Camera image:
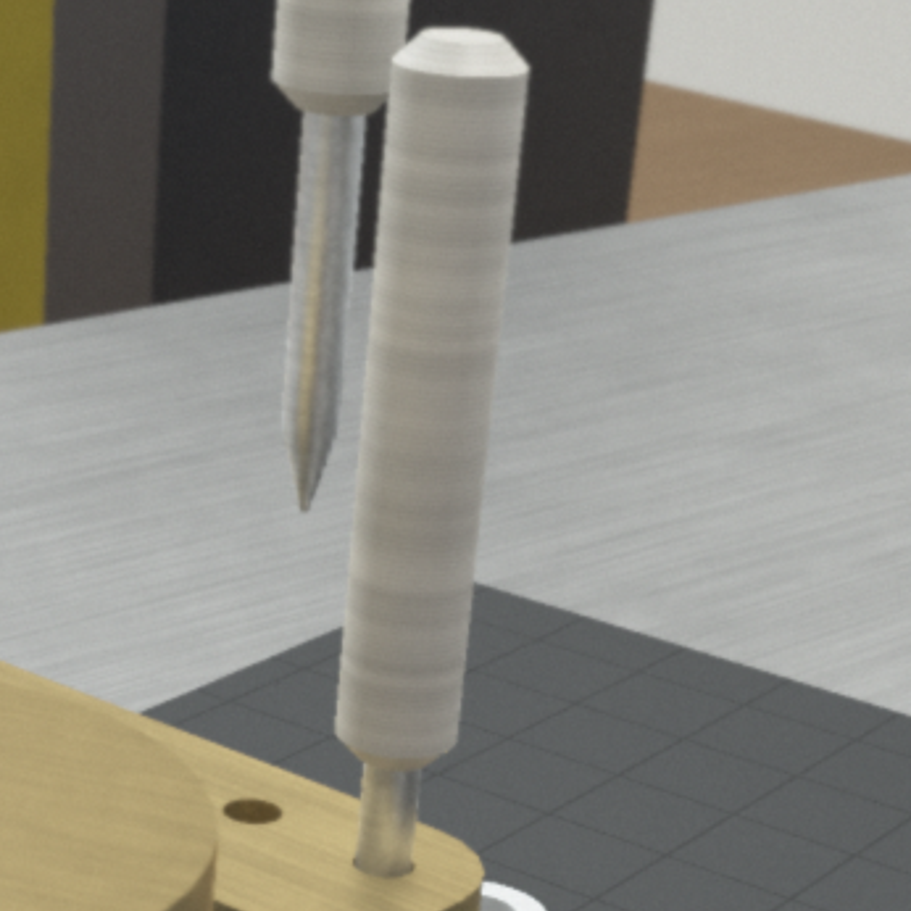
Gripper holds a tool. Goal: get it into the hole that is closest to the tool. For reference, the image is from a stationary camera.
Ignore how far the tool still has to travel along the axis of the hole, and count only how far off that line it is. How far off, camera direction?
2.1 mm too far from the camera.

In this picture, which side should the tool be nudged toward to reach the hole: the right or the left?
It should be nudged toward the left.
